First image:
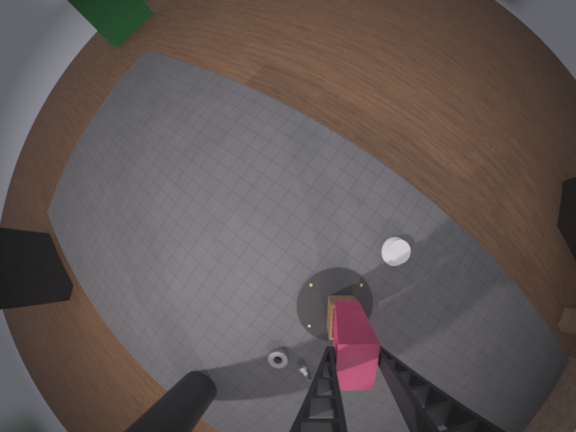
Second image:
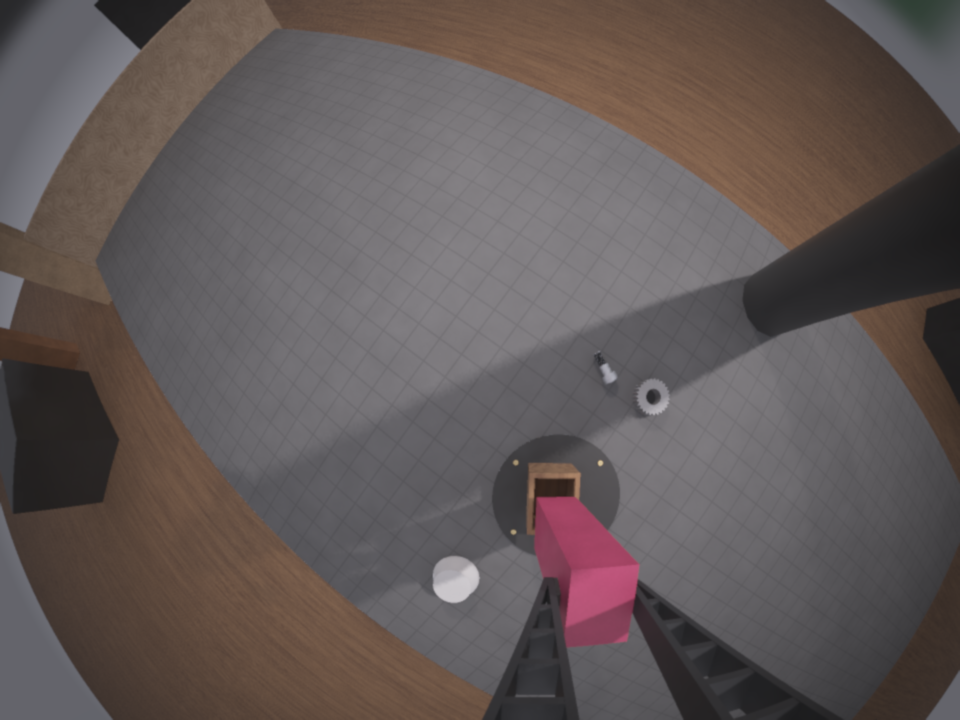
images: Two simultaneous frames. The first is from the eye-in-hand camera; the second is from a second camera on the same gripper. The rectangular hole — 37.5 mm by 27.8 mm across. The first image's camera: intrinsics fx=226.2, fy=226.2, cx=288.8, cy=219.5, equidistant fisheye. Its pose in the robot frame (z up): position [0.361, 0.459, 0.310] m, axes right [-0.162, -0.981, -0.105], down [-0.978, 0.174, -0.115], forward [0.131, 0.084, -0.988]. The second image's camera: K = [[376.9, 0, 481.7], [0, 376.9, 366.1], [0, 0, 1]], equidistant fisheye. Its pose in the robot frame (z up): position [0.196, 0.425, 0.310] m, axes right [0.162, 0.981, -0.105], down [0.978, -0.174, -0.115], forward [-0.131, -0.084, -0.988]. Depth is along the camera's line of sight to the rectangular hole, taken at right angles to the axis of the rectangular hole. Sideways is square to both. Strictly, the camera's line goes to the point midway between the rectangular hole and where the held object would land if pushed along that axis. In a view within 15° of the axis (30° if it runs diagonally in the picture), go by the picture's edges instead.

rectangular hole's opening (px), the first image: [345, 322]
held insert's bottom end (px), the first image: [345, 315]
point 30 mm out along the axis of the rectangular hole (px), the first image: [348, 331]
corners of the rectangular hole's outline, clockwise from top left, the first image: [334, 307], [357, 307], [355, 336], [332, 337]
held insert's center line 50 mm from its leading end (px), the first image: [349, 331]
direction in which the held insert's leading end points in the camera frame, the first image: [0.18, 0.12, 0.98]
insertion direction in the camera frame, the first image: [0.10, 0.11, 0.99]
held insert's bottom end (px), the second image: [554, 522]
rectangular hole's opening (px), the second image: [553, 504]
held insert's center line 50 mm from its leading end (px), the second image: [568, 548]
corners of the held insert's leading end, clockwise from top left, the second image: [536, 497], [575, 496], [572, 546], [534, 547]
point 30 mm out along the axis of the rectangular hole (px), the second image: [557, 516]
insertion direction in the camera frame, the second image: [0.10, 0.11, 0.99]
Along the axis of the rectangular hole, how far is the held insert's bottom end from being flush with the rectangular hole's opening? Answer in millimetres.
Can't tell exactly at this size: probably 0 to 12 mm. A closer look would help.
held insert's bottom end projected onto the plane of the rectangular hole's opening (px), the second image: [554, 519]
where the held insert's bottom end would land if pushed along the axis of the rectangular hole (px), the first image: [344, 314]
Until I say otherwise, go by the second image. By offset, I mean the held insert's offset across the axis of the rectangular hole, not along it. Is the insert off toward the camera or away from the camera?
away from the camera
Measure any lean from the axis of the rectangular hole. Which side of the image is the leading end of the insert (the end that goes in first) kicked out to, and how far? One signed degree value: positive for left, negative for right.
4°
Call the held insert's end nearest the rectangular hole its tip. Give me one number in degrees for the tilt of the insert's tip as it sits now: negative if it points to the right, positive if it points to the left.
+4°
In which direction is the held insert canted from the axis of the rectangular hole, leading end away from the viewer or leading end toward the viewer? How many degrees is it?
toward, 1°
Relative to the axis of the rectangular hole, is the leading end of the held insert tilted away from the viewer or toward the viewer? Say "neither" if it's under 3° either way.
neither
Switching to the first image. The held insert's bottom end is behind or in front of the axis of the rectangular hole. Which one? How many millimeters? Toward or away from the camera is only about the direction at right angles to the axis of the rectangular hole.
in front, 10.3 mm
